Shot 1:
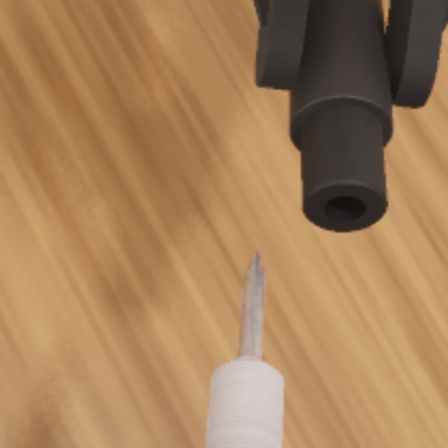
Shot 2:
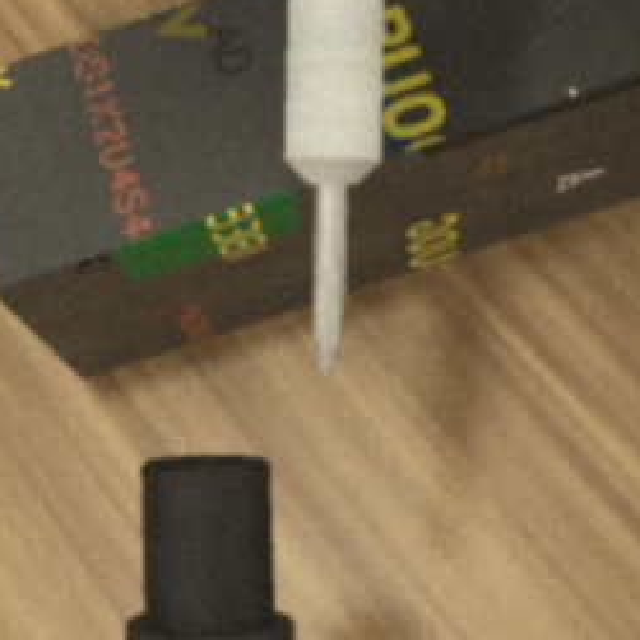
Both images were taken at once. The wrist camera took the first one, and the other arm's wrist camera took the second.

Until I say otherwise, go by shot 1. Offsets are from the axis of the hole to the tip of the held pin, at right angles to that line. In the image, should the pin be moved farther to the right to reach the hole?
Yes
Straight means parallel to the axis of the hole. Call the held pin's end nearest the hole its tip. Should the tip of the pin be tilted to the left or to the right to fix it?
The tip should be tilted to the left.
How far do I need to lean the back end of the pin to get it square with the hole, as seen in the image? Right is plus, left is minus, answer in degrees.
2°
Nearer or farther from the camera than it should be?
farther
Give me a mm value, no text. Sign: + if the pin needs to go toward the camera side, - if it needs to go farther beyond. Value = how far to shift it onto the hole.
0.7
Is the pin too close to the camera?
No.
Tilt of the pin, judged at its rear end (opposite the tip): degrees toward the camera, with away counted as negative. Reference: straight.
5°
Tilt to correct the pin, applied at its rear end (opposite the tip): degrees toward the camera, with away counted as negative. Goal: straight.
-5°
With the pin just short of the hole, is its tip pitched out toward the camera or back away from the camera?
Back away from the camera
